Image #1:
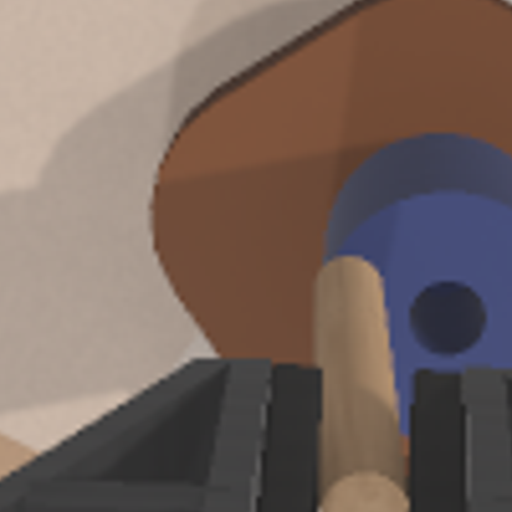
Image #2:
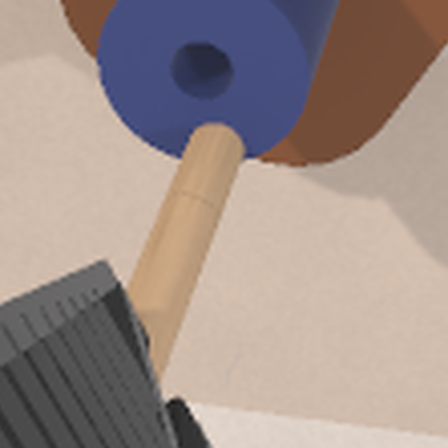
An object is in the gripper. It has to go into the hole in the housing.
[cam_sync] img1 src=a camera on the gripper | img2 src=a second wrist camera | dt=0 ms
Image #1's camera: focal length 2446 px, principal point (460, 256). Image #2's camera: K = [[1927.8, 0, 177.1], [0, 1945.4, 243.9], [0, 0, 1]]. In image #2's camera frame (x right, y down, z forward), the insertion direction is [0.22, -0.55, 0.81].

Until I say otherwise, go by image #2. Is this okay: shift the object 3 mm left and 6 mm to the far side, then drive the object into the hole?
Not yet. That move goes the wrong way. Tilt the object's back end 3° to the far side, pivoting on its tip. Move the object 3 mm left and 6 mm to the near side. Then guide it straight in.
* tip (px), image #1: (348, 289)
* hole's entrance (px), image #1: (447, 318)
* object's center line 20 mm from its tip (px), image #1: (356, 394)
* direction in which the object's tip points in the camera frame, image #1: [-0.06, -0.27, 0.96]
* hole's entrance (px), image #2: (201, 71)
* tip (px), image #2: (216, 148)
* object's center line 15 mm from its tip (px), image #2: (175, 252)
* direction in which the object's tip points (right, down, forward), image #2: [0.20, -0.51, 0.84]
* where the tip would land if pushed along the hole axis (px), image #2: (216, 146)
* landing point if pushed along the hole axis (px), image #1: (348, 288)
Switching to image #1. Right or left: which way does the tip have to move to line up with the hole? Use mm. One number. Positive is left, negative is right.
-6
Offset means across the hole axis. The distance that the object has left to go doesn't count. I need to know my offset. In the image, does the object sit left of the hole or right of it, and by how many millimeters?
Left of it, 6 mm
